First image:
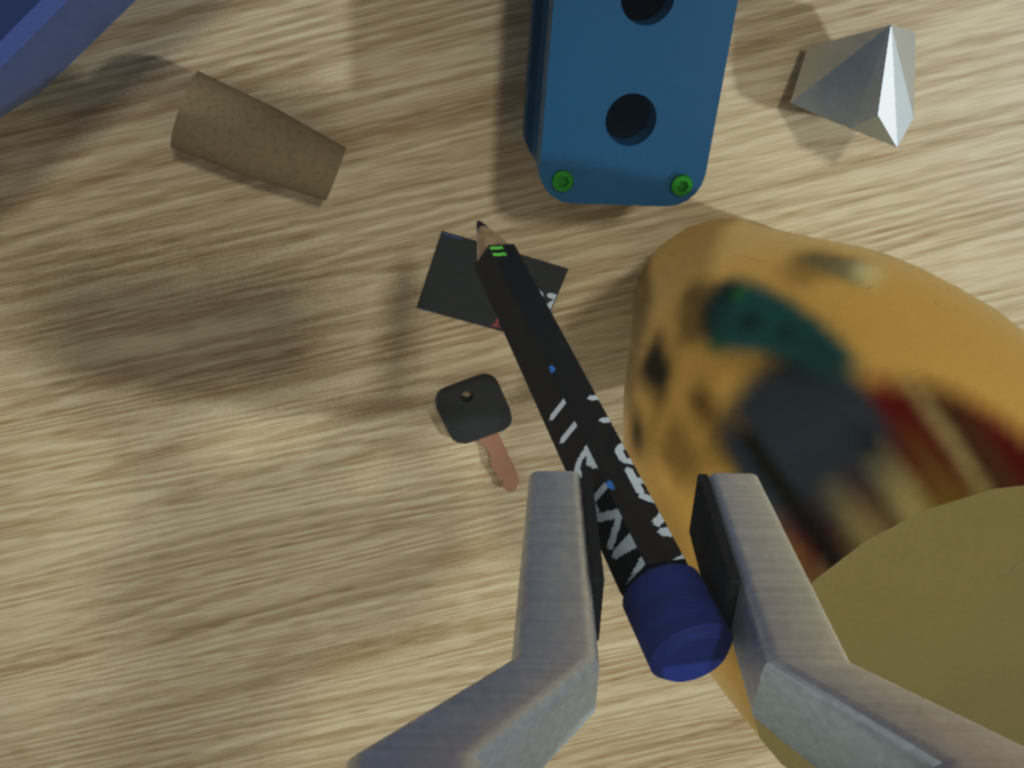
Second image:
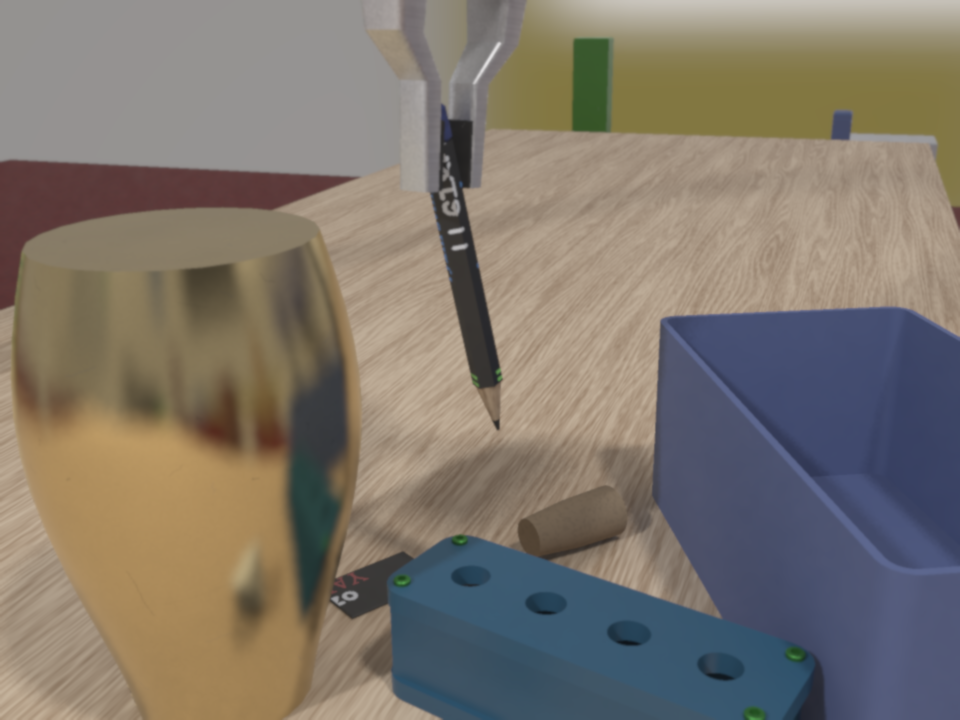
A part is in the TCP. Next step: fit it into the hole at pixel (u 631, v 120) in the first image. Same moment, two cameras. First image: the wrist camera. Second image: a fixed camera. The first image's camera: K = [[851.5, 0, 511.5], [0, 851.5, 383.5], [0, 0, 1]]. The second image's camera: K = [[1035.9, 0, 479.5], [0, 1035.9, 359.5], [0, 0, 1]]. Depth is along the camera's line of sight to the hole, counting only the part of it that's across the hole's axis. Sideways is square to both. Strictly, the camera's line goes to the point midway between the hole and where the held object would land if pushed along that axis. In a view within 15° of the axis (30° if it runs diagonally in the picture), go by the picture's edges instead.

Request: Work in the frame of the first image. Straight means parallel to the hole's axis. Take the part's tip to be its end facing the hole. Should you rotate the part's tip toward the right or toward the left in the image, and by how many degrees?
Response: Toward the right, 5°
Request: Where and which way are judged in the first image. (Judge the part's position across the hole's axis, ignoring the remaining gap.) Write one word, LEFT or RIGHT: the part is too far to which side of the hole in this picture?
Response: LEFT
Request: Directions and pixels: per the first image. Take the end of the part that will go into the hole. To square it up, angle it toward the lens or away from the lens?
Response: Away from the lens
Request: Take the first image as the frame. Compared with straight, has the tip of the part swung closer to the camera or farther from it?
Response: closer
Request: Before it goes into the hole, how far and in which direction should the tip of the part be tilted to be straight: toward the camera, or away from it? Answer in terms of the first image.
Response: 10° away from the camera
